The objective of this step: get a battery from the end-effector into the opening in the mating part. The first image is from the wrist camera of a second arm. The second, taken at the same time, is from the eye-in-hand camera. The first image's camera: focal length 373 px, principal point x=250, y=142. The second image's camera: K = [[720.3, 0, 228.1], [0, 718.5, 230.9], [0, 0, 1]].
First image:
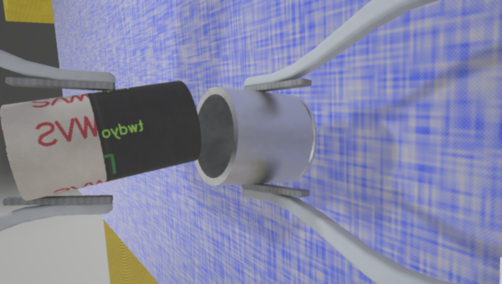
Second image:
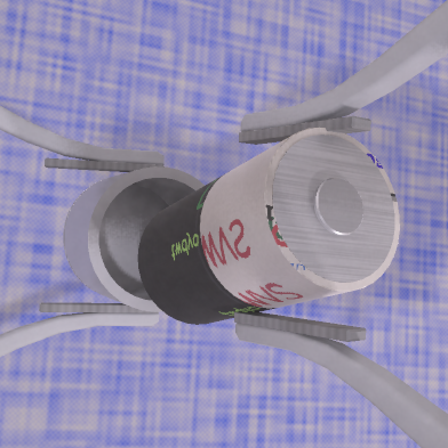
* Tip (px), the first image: x=186, y=121
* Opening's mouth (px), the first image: x=212, y=136
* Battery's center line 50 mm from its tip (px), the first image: x=50, y=146
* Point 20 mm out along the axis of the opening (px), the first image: x=164, y=134
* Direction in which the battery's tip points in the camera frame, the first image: [0.88, -0.20, 0.42]
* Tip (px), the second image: x=194, y=262
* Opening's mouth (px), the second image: x=160, y=239
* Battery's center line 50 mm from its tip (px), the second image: x=304, y=220
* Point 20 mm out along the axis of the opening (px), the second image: x=184, y=240
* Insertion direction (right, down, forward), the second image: [-0.38, -0.01, 0.92]
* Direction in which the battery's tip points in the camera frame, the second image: [-0.49, 0.21, 0.84]
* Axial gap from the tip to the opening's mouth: 8 mm
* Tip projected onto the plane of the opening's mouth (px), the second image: x=184, y=261
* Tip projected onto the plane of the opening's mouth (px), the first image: x=204, y=122
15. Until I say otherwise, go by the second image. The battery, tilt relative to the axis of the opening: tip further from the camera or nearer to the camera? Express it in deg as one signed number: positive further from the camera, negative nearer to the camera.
-6
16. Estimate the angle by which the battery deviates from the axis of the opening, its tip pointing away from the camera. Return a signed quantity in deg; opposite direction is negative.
-6
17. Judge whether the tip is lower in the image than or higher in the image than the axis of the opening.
Lower
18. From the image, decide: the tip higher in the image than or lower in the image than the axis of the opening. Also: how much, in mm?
Lower, 5 mm
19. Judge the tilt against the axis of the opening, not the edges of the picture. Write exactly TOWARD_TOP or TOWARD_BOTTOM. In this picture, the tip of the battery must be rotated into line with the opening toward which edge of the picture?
TOWARD_TOP
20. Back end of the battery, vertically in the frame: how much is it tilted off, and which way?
14°, up
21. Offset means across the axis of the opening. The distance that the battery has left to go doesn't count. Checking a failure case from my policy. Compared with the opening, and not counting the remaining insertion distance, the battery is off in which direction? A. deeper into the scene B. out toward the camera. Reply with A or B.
A
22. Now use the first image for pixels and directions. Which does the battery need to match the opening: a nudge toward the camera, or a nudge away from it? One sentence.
It needs a nudge toward the camera.
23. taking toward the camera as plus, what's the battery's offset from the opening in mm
-7 mm
